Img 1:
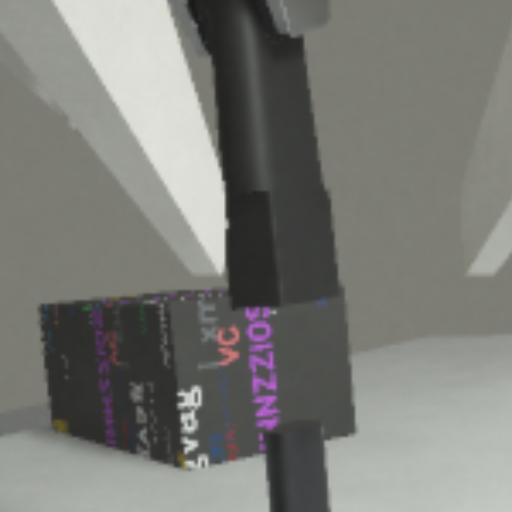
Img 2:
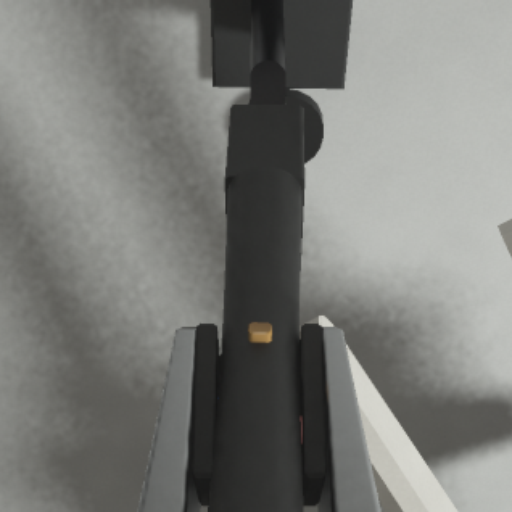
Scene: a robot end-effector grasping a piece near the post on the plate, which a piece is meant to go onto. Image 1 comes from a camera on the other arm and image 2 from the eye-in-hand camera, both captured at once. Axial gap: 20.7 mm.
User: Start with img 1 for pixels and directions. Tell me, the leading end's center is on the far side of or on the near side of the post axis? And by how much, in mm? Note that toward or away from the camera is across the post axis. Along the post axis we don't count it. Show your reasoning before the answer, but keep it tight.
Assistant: Img 1: leading end at (287, 303), post at (293, 426)
Img 2: leading end at (266, 154), post at (267, 95)
Let g be the gap along the axis, d the offset away from img 1's camera, and s the offset to the right in img 1
s ≈ 0.9 mm
In img 1 it looks 20.7 mm out along the axis: 0.98 g + 0.17 d = 20.7
In img 2 it looks 8.8 mm out along the axis: 0.5 g - 0.71 d - 0.49 s = 8.8
Solving: g = 20.8 mm, d = 1.7 mm
Final answer: Far side, 1.7 mm
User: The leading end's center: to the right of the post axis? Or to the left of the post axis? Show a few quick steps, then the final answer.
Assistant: Leading end at (287, 303), post at (293, 426)
Gap along the axis ≈ 20.7 mm
Pushed straight on, it lands at (298, 424)
Its miss has a component of 5.3 px right
Scale that way ≈ 5.88 px/mm
Offset = 5.3 / 5.88 = 0.9 mm
Final answer: Right
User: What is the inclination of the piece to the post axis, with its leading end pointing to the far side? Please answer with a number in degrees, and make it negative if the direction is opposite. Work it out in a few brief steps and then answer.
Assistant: If it were straight, the piece would be seen about 87° from end-on
It's seen about 88° from end-on
Its back end leans 88 - 87 = 1° to the far side, so its leading end points to the near side
Final answer: -1
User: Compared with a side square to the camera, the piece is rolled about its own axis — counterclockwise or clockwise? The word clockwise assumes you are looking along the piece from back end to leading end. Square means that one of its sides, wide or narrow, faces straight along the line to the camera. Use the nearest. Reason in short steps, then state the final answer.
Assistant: Across its leading end, its midline runs from (261, 305) to (313, 301)
Square to the camera, that would run from (255, 306) to (319, 299)
So it's rolled about 36° clockwise
Final answer: Clockwise
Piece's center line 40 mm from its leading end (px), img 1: (260, 59)
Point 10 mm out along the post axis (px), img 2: (268, 127)
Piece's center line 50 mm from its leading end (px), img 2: (259, 400)
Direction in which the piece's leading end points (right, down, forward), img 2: [0.02, -0.76, 0.65]
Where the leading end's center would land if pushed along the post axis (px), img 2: (265, 85)
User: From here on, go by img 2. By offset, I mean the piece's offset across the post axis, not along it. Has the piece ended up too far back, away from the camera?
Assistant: No
